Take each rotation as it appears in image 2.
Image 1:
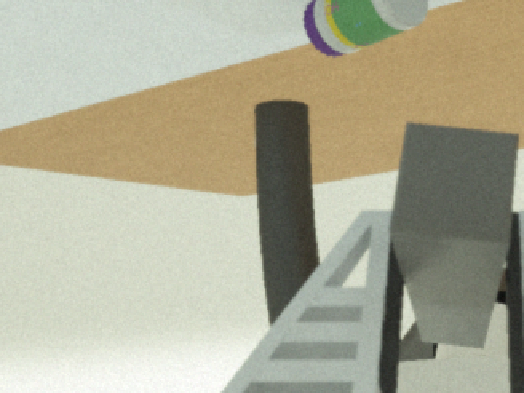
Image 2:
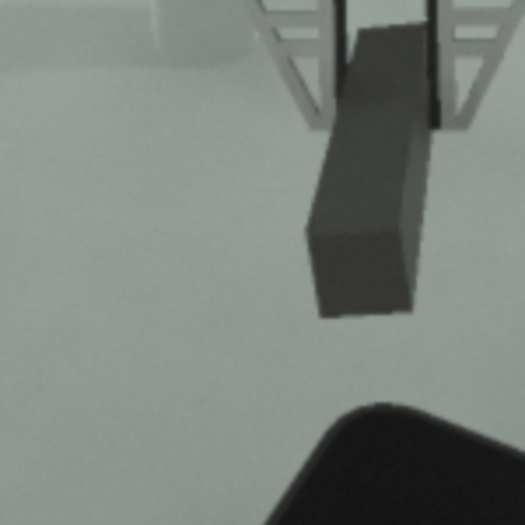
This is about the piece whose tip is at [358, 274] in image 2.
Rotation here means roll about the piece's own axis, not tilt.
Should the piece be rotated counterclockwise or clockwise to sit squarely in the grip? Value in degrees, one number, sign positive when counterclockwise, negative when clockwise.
-6

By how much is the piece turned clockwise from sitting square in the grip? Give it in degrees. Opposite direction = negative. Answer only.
-6
